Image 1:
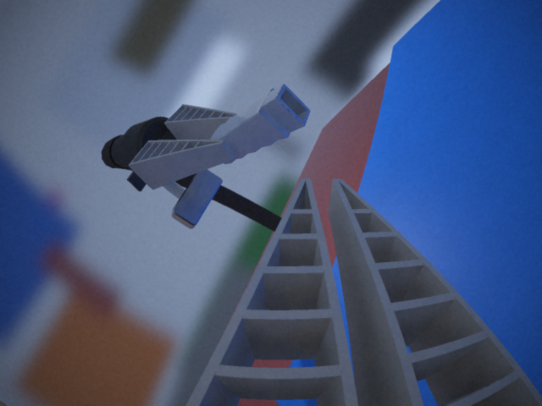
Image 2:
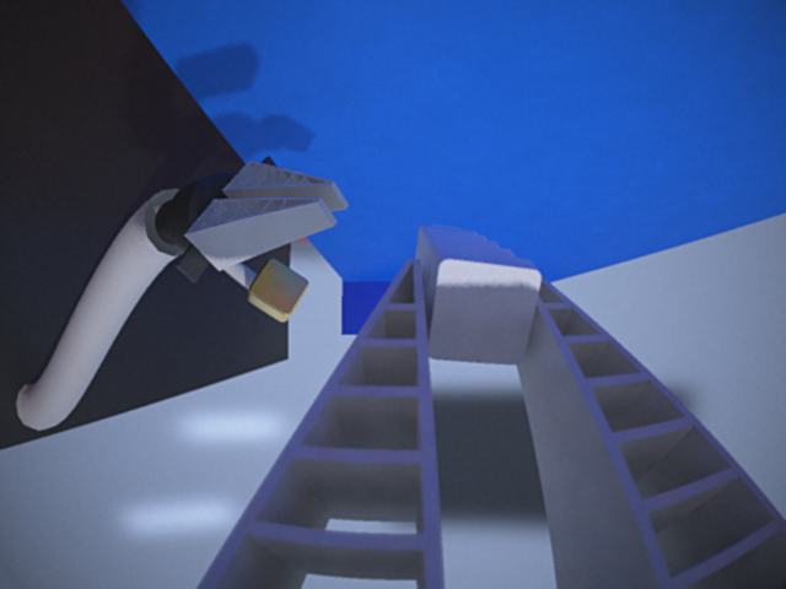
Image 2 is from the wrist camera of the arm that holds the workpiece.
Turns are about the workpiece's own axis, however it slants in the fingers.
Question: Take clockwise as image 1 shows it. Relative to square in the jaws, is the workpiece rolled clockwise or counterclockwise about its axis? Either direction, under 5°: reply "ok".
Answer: counterclockwise

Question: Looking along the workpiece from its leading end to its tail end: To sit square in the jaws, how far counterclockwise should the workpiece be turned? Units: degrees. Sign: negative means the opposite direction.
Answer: -6.2

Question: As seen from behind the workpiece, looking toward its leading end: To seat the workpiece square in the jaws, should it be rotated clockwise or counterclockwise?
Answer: counterclockwise

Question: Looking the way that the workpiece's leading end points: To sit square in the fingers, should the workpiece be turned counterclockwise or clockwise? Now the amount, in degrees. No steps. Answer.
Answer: counterclockwise, 6.2°
